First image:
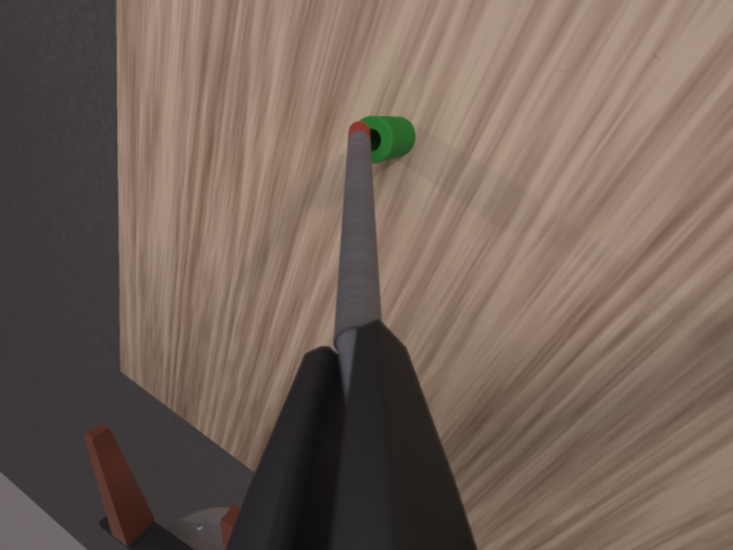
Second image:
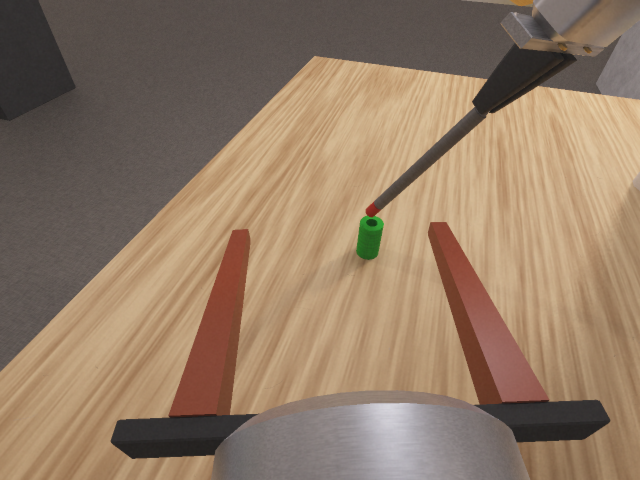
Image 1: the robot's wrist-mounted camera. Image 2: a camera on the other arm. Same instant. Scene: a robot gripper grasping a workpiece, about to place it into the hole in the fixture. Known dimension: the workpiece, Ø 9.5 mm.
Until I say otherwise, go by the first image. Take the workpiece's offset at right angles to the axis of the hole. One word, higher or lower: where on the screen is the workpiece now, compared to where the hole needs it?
higher
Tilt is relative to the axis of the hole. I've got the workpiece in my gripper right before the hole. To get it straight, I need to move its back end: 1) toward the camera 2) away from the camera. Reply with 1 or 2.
2
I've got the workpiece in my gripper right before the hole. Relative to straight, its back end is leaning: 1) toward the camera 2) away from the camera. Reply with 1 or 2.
1
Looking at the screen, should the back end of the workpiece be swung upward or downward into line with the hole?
upward
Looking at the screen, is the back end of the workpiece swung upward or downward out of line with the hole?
downward
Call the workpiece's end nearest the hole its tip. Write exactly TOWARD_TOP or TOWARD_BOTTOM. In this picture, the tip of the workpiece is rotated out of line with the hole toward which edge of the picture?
TOWARD_TOP
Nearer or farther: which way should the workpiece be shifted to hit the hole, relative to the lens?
Nearer
